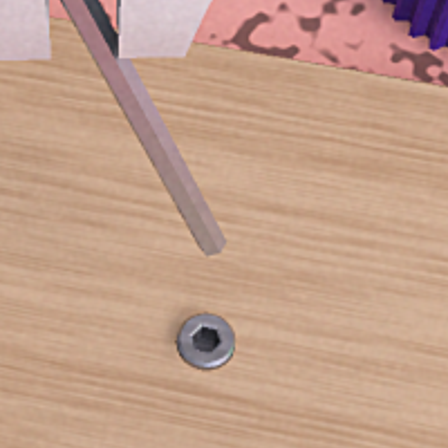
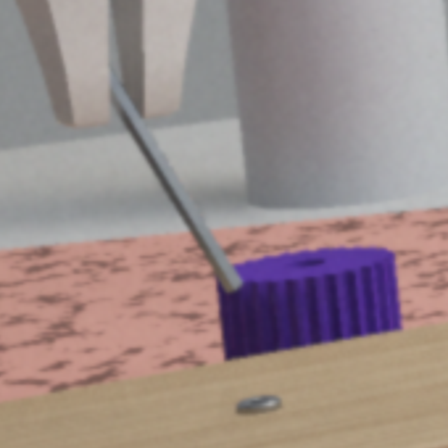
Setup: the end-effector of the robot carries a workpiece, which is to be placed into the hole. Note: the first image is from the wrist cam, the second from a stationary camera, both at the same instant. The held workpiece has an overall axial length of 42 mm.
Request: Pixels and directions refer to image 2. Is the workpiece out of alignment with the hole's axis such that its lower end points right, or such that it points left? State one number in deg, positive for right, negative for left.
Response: 24.2
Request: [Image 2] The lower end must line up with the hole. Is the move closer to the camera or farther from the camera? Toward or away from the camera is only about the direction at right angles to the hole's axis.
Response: Closer
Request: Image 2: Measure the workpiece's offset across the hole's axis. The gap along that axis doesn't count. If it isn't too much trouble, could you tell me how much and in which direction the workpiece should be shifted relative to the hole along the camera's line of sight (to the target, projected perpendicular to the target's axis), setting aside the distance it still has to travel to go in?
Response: 2.9 mm toward the camera
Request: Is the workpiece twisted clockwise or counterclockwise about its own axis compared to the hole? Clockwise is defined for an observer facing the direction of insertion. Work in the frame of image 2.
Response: Counterclockwise
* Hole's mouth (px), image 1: (206, 338)
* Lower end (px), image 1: (213, 245)
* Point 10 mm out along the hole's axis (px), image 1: (212, 303)
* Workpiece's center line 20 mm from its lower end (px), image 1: (147, 124)
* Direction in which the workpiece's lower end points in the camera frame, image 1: [0.39, 0.50, 0.78]
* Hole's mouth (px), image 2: (258, 400)
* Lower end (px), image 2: (234, 287)
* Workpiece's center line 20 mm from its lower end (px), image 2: (168, 178)
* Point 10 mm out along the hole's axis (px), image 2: (251, 337)
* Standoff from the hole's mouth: 17.5 mm
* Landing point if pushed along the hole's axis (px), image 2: (247, 398)
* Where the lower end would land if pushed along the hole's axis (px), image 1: (203, 312)
